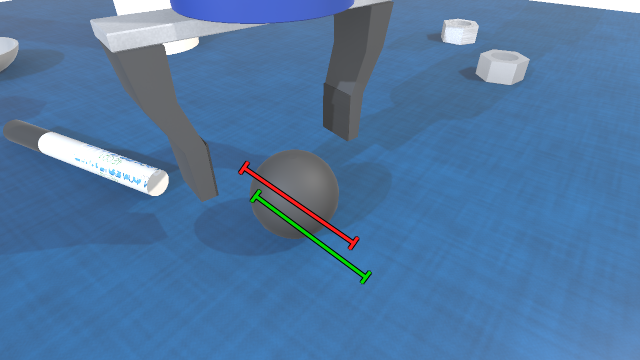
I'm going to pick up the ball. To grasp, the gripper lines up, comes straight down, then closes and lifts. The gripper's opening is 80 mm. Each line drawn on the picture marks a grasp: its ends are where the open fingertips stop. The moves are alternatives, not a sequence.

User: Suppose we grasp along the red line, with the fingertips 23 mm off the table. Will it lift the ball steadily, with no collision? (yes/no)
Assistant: yes

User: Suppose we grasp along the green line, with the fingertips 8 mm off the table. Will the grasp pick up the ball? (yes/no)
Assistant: yes
